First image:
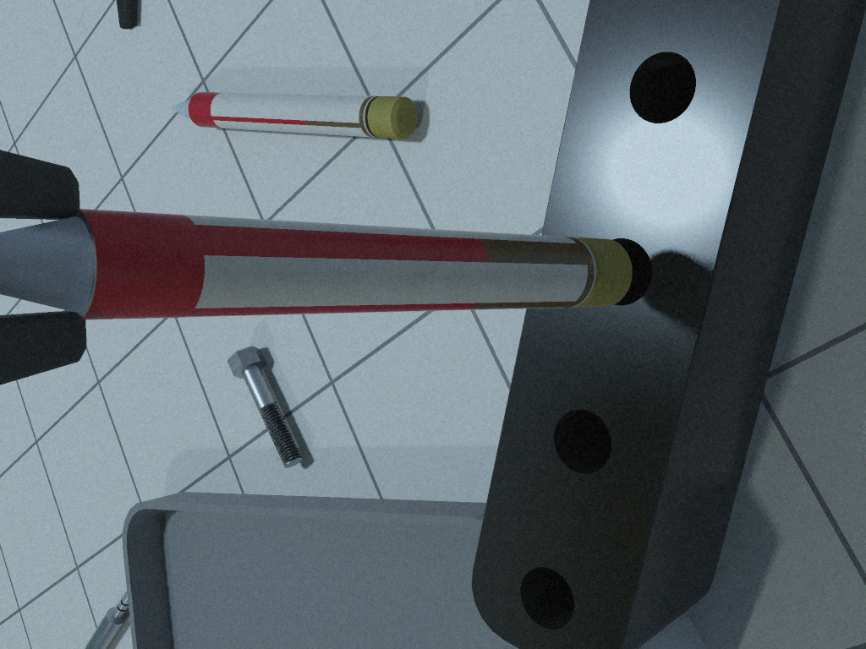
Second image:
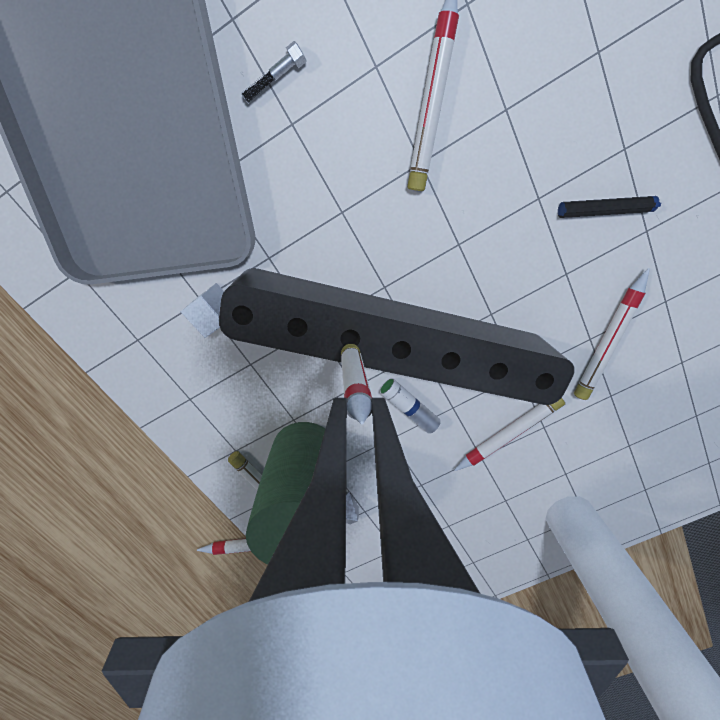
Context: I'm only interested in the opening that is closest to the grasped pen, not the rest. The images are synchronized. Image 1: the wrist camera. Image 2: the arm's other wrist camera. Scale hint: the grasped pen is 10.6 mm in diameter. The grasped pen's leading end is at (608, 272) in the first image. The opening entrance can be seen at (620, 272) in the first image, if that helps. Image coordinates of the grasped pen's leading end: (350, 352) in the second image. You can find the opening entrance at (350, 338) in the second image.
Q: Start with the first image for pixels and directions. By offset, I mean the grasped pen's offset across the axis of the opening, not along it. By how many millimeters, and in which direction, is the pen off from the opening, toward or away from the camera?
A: 4 mm toward the camera

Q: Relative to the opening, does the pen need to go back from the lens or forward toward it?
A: Back from the lens, 4 mm.

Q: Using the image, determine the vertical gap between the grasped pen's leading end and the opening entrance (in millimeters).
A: 12

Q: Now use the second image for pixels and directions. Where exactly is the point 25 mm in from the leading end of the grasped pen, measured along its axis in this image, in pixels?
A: (352, 364)

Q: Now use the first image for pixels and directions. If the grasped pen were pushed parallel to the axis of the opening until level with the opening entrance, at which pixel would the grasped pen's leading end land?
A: (640, 272)

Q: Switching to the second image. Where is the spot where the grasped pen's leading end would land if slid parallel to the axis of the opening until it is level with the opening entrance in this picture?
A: (350, 344)

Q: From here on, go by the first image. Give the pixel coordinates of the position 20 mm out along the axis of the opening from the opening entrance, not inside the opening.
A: (561, 273)

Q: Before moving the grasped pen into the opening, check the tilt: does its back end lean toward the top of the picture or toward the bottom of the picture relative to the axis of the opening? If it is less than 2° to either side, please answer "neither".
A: neither

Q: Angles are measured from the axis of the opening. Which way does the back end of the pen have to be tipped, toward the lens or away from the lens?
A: Toward the lens

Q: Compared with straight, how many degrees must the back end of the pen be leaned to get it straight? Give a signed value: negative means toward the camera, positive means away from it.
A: -10°

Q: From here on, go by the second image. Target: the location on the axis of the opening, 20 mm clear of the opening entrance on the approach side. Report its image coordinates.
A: (351, 352)

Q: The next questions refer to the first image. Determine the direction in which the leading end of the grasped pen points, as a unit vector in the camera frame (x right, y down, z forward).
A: [0.74, -0.03, 0.67]

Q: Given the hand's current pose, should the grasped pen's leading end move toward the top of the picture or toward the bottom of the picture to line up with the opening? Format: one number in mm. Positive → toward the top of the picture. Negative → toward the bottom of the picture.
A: 0

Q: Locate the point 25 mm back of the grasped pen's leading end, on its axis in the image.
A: (498, 271)

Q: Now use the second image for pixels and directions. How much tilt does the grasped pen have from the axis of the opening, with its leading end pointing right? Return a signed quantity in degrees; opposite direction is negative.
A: -2

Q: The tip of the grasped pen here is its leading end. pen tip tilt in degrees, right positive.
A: -2

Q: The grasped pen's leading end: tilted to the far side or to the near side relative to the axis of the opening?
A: Far side

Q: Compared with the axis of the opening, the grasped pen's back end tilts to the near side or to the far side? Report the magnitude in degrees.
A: 10° to the near side
